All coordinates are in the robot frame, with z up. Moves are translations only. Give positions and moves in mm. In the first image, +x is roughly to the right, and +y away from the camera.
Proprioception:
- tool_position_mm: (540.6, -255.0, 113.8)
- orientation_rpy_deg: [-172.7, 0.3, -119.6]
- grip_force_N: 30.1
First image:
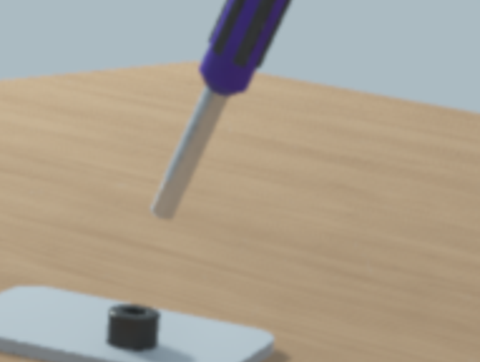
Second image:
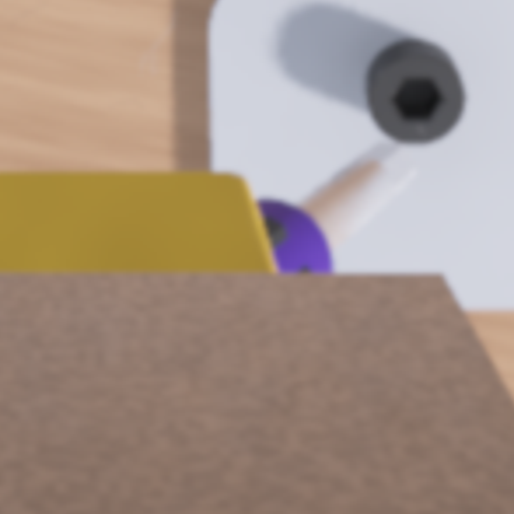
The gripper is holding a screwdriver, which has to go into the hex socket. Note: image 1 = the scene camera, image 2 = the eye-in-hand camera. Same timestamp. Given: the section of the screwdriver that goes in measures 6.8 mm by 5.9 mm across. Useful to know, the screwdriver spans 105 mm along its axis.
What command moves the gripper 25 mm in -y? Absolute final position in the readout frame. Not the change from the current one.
(540.6, -280.0, 113.8)

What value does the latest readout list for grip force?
30.1 N
